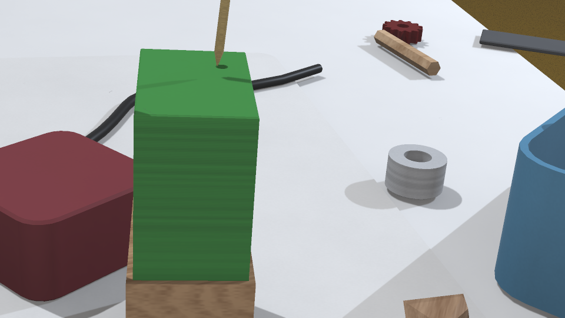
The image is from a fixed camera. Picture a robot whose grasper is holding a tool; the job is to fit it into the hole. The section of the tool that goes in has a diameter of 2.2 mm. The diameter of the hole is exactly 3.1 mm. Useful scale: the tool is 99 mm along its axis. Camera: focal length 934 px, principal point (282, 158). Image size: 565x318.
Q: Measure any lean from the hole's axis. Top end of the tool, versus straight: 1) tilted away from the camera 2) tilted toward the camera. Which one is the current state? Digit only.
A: 1
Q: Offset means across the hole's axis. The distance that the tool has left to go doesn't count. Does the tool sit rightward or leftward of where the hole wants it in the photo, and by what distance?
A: Leftward, 1.1 mm
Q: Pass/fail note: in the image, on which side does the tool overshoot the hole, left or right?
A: Left
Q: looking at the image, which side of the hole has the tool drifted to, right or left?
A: left
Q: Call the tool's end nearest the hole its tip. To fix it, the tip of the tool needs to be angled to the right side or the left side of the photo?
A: It needs to be angled to the right side.
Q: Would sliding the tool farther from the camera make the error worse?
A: No
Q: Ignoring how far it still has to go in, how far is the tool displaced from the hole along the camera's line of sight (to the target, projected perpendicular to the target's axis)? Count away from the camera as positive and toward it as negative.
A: -6.9 mm
